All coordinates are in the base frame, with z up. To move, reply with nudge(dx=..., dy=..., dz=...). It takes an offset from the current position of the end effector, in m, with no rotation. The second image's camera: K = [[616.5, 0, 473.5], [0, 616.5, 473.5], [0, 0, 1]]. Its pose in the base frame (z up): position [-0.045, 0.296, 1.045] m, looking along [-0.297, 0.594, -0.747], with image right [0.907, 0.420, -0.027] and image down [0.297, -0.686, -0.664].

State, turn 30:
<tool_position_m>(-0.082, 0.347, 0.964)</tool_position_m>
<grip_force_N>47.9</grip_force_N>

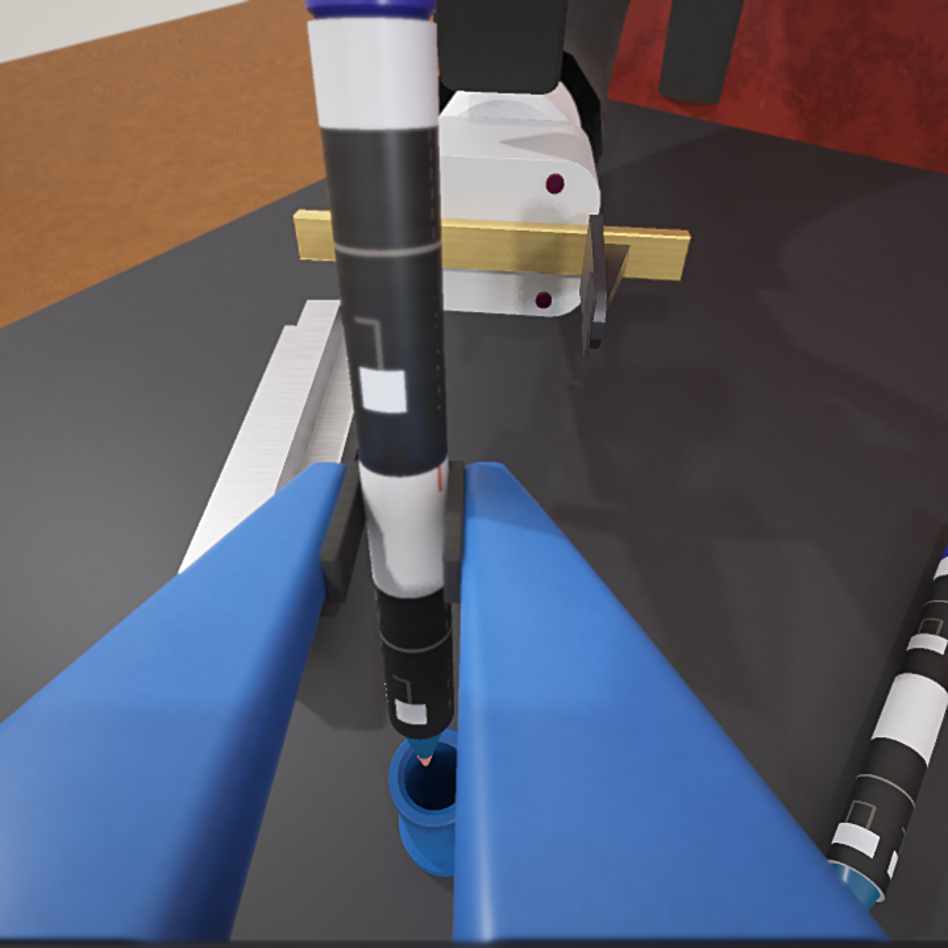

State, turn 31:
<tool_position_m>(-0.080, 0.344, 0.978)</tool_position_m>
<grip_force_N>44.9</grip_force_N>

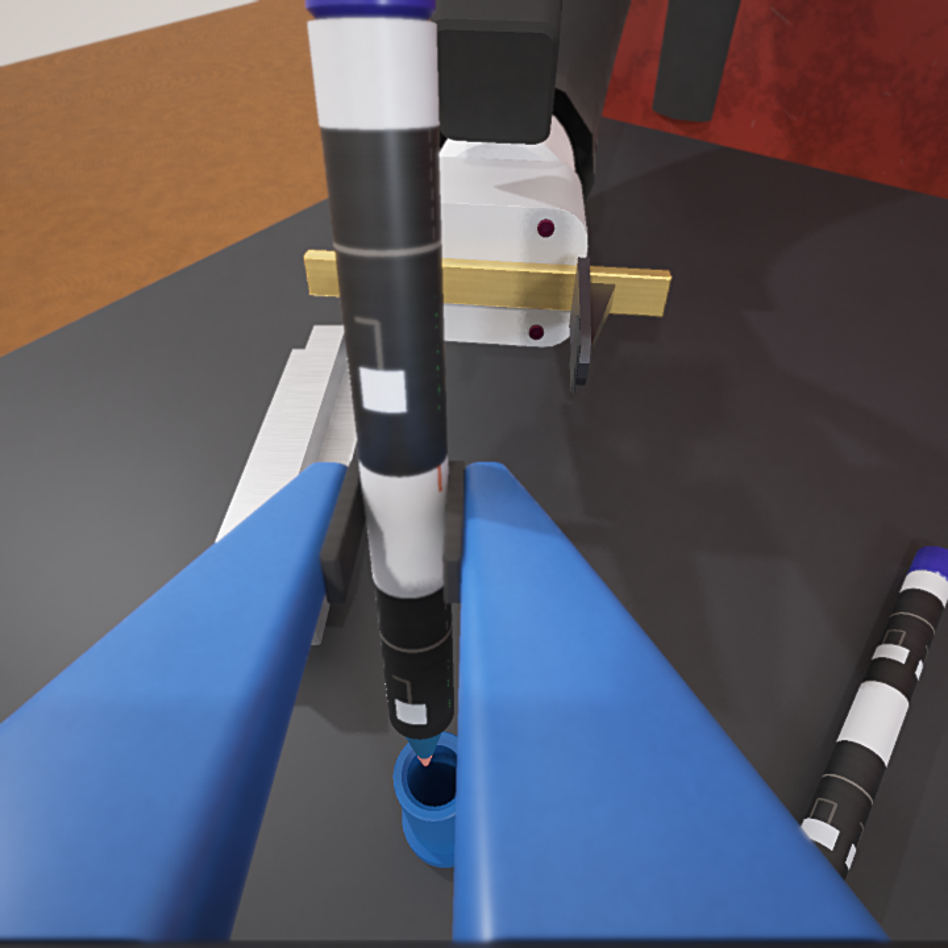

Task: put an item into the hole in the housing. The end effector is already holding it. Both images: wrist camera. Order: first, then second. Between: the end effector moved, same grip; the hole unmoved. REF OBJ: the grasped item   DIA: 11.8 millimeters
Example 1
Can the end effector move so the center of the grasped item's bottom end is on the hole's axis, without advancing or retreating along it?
nudge(dx=0.000, dy=0.002, dz=0.000)
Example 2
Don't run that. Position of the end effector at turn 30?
(-0.082, 0.347, 0.964)
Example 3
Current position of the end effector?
(-0.080, 0.344, 0.978)
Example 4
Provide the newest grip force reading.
44.9 N
